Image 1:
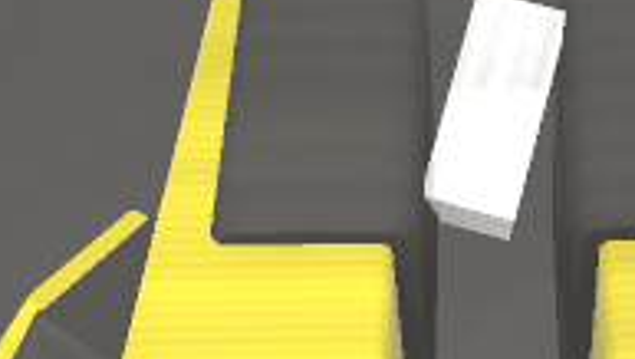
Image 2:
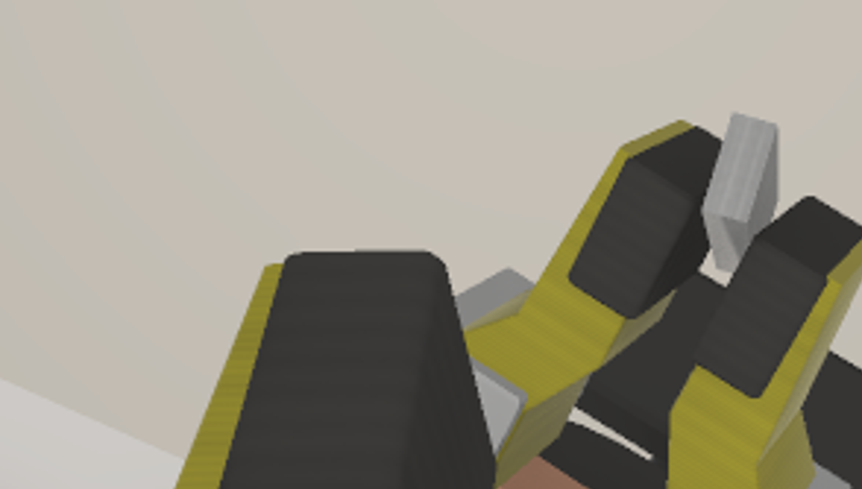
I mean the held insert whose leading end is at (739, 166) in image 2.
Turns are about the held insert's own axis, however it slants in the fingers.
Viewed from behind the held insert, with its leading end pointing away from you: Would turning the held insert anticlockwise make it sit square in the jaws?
Yes
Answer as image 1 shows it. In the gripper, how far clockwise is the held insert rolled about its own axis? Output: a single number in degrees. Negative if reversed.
+15.9
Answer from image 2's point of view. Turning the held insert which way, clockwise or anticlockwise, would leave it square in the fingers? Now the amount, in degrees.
Clockwise, 15.9 deg
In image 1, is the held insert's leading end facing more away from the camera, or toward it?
Away
